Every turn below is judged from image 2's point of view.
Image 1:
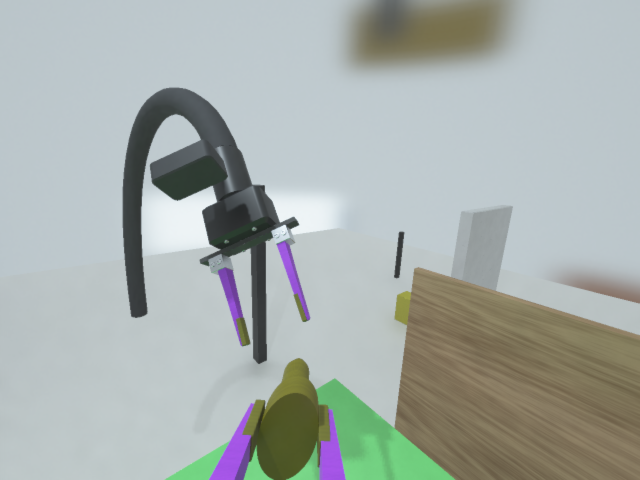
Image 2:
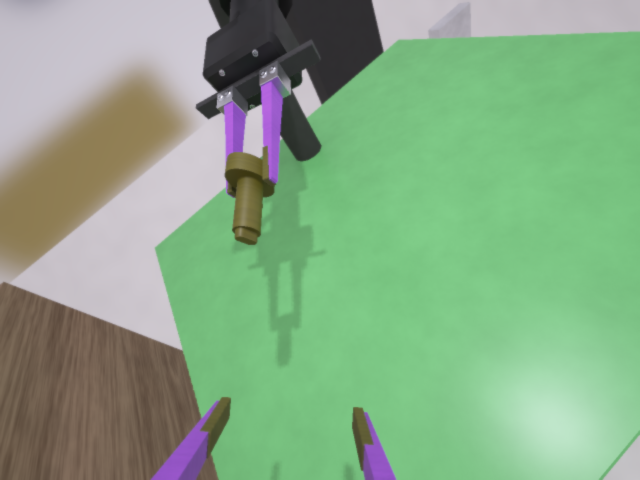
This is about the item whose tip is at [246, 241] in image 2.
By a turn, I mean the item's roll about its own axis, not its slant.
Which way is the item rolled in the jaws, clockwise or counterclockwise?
counterclockwise
